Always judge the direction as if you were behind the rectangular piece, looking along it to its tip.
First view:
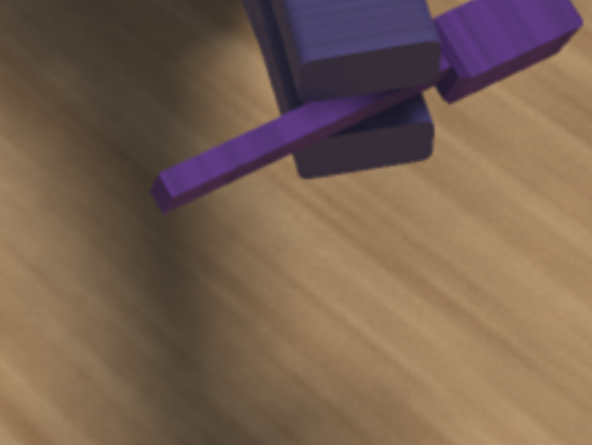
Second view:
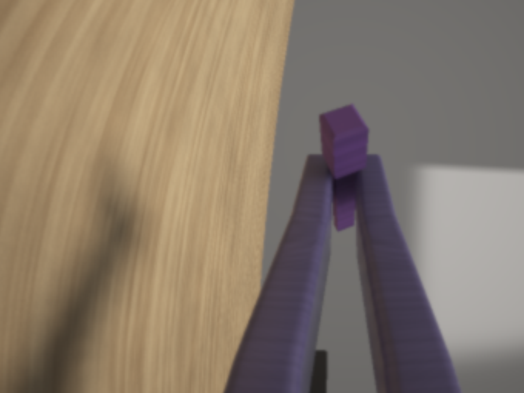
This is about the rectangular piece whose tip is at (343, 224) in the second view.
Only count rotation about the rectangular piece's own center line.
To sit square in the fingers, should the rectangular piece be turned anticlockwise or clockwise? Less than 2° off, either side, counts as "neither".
clockwise
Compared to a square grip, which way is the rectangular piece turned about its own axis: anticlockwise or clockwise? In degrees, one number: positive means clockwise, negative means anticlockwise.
-24.5
